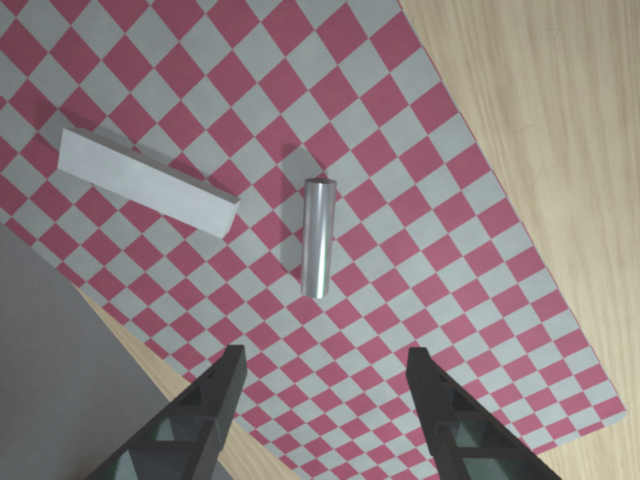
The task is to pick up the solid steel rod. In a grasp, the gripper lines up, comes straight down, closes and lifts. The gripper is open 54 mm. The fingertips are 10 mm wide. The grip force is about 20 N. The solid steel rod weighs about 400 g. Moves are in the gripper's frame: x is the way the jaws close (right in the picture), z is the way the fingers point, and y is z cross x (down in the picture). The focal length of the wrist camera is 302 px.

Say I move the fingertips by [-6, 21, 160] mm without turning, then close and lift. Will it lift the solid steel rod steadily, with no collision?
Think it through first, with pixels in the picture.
Open fingertips: [288, 242] and [351, 243]
Their height above the table: 12 mm
Way in: clear.
The fingers overlap it by 13 mm from their tips.
Width at the pads: 25 mm
Once gripped, the pads press on it head-on.
Weight: about 400 g
Center of mass: [317, 239], 4 mm horizontally from the middle of where it's gripped
The pads can hold that.
Answer: Yes.

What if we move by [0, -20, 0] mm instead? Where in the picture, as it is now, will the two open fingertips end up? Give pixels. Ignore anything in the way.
[241, 309] and [413, 311]

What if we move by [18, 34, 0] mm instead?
[302, 431] and [446, 434]

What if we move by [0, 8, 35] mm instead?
[267, 317] and [386, 319]

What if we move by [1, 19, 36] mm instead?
[271, 335] and [385, 336]

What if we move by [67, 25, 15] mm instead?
[424, 384] and [558, 386]

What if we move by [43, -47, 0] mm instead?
[385, 227] and [582, 228]

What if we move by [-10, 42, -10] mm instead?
[221, 470] and [372, 474]
